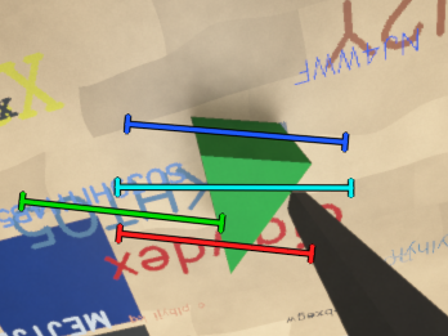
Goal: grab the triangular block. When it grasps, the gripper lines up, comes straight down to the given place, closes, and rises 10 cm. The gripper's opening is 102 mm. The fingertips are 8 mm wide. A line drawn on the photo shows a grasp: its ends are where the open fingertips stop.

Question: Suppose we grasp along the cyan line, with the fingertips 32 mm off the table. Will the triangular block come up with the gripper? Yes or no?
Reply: Yes
